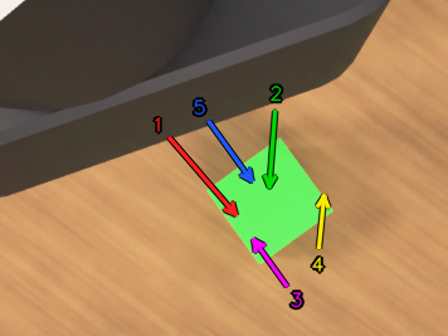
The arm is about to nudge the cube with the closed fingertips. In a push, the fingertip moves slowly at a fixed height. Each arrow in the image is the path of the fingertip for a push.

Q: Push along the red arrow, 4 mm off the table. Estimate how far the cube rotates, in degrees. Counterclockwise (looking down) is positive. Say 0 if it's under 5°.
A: 19
